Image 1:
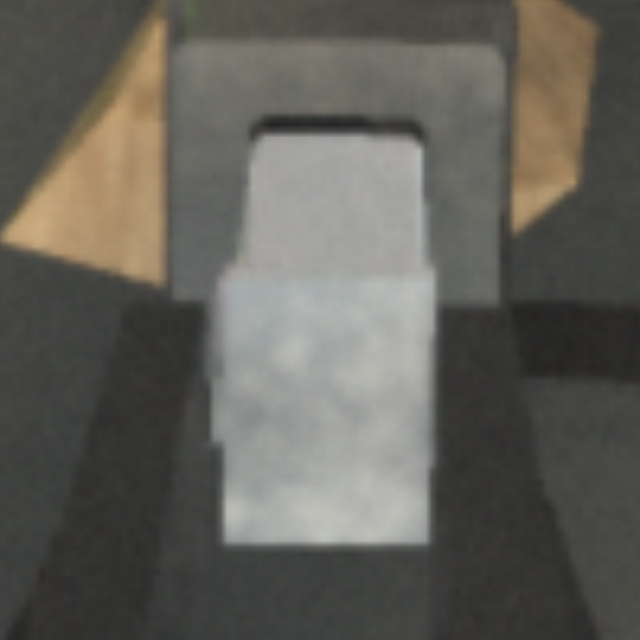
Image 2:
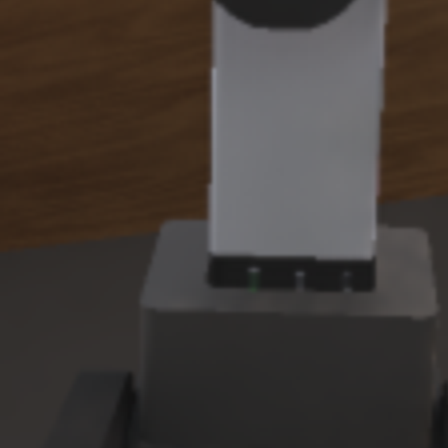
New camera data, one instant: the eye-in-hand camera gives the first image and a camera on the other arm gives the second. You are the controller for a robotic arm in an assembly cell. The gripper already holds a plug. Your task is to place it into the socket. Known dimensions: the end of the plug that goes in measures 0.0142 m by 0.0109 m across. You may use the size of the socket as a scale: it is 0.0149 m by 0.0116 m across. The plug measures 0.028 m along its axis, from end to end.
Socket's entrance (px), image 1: [336, 224]
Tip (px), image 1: [336, 237]
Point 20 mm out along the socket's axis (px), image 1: [331, 336]
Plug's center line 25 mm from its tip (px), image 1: [329, 387]
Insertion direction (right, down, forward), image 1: [-0.05, -0.23, 0.97]
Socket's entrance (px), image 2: [292, 265]
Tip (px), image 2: [293, 237]
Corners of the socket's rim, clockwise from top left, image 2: [213, 239], [374, 245], [377, 292], [203, 287]
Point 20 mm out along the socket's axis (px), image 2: [299, 48]
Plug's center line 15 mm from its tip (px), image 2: [298, 74]
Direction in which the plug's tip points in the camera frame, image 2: [-0.05, 0.96, 0.29]
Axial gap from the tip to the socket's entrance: 3 mm
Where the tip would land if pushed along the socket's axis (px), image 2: [292, 265]
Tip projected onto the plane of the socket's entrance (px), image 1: [336, 224]

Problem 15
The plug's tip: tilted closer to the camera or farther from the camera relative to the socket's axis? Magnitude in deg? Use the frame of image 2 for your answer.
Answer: 0.0°
